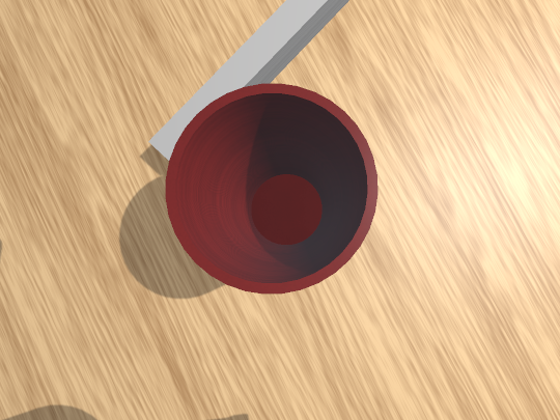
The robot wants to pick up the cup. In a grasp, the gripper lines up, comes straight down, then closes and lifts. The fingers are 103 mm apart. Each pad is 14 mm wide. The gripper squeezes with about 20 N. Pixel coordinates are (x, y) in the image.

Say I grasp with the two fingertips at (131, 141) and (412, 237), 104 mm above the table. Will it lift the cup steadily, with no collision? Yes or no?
Yes
